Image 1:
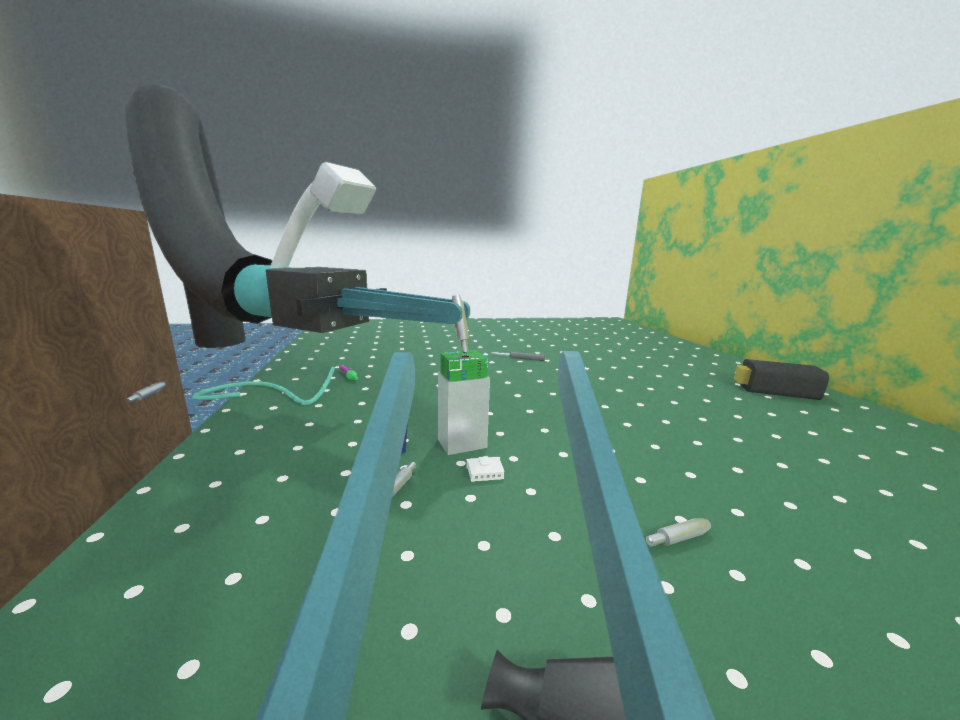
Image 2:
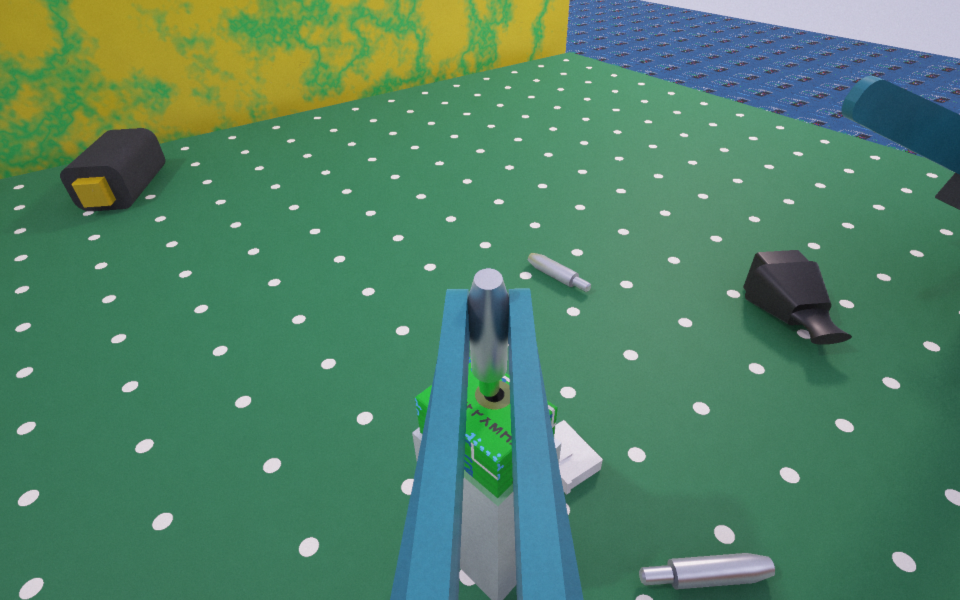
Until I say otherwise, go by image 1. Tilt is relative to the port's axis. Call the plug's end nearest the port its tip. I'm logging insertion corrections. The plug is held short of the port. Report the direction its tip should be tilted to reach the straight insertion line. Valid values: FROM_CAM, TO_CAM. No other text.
FROM_CAM
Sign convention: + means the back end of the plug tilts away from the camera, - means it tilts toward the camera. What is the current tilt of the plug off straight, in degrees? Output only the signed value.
+5
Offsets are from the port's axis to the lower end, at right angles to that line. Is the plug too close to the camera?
No.
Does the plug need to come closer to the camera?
Yes.
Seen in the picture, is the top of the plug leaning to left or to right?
left
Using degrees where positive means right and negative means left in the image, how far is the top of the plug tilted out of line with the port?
-10°
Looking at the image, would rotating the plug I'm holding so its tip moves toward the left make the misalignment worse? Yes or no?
No
